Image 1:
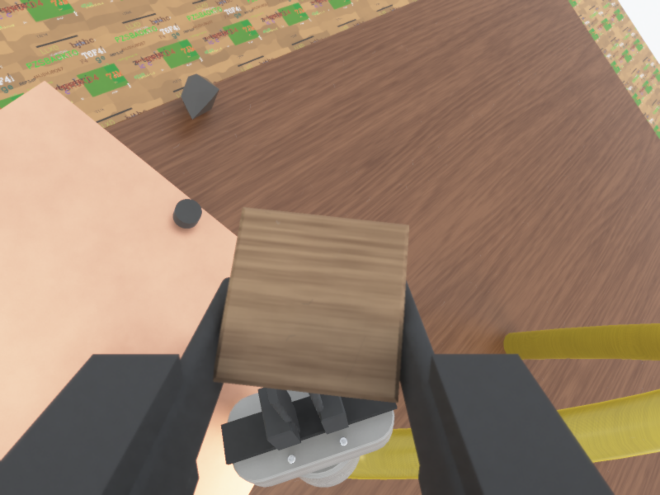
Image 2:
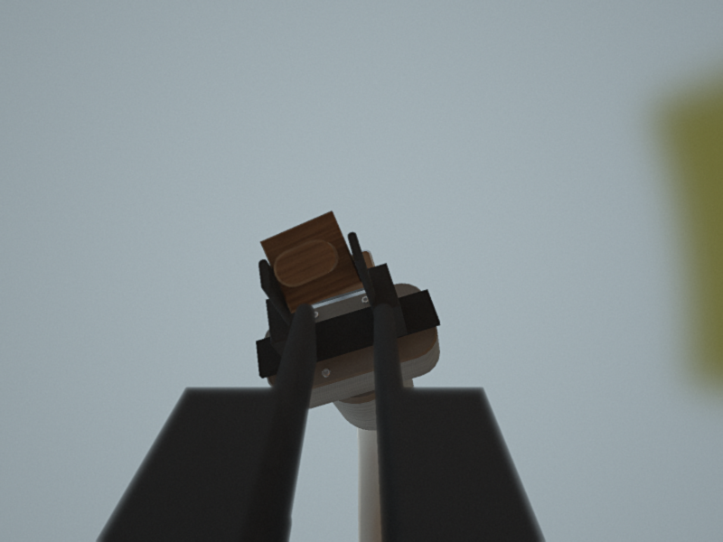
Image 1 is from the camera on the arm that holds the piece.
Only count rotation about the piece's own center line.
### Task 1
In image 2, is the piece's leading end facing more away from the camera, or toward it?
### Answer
toward

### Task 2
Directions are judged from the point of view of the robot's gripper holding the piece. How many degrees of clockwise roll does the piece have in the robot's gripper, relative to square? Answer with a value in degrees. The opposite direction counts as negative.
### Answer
6

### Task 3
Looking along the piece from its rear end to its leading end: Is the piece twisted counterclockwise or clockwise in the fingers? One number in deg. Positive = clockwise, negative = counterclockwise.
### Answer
6

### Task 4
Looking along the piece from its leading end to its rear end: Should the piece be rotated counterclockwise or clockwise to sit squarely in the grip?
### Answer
clockwise
